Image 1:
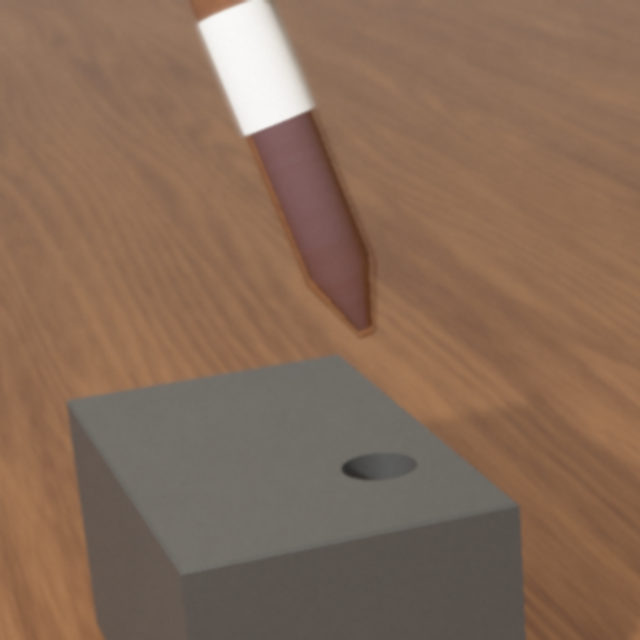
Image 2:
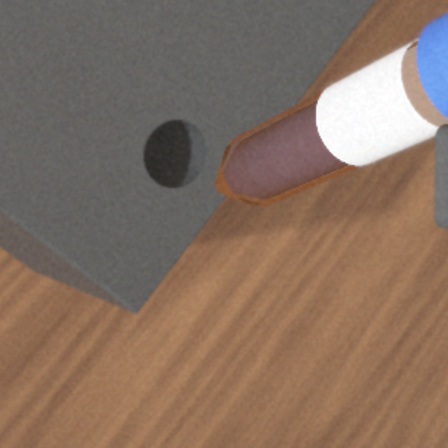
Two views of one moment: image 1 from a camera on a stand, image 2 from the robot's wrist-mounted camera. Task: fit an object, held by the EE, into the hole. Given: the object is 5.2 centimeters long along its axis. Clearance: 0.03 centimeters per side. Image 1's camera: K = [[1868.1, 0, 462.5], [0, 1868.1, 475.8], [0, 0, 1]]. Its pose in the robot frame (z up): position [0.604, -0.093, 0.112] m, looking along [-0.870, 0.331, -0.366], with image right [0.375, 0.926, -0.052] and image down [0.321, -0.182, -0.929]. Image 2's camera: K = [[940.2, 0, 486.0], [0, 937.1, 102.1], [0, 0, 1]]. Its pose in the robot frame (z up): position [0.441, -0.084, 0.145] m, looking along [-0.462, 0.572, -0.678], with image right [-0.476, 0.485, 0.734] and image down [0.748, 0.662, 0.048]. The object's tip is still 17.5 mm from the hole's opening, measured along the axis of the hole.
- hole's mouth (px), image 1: (379, 466)
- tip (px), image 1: (367, 335)
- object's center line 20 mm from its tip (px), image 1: (298, 167)
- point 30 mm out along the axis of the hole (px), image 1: (360, 216)
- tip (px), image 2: (222, 185)
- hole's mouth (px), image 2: (176, 153)
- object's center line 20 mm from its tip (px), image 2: (321, 138)
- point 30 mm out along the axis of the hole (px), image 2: (317, 177)
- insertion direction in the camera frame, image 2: [-0.73, -0.05, 0.68]
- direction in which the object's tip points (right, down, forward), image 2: [-0.68, 0.29, 0.67]
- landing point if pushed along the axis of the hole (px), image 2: (148, 170)
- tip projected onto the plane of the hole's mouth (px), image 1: (378, 479)

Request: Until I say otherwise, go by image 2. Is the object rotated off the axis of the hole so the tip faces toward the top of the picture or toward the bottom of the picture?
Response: down

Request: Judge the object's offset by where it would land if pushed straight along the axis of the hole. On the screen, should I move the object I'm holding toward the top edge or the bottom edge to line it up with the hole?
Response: top

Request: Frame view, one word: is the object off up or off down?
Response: down

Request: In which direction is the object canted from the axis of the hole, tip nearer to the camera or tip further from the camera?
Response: further

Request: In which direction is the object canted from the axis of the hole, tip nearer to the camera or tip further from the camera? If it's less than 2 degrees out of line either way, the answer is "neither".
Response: further

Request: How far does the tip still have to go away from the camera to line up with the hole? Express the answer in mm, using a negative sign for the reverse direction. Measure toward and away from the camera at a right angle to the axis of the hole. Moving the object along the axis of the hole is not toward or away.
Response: 3.3

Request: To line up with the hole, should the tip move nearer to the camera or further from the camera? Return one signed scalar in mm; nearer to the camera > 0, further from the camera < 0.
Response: -3.3
